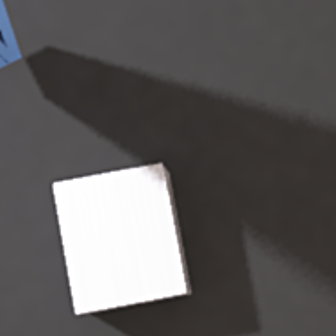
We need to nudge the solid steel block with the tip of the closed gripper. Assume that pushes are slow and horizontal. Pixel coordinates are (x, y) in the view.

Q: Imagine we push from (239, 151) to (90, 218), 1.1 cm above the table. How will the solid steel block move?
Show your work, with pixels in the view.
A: In the view, it goes mostly left.
The center of mass is at (124, 240).
The push's line passes above the center of mass.
Pushing left, above the center of mass, turns it counterclockwise.
Answer: It slides, and turns counterclockwise by about 45° (seen from above).
